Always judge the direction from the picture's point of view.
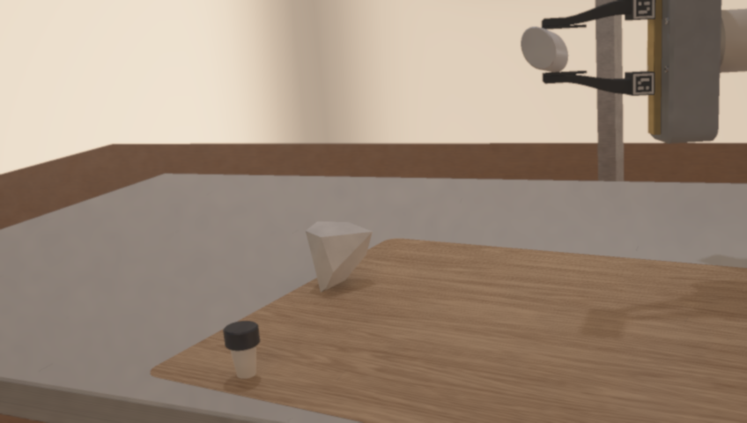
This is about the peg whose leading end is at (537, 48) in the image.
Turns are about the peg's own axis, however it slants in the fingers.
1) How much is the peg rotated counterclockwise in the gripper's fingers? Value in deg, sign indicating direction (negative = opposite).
28
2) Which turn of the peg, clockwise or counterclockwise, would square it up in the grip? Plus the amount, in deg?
Clockwise, 28°
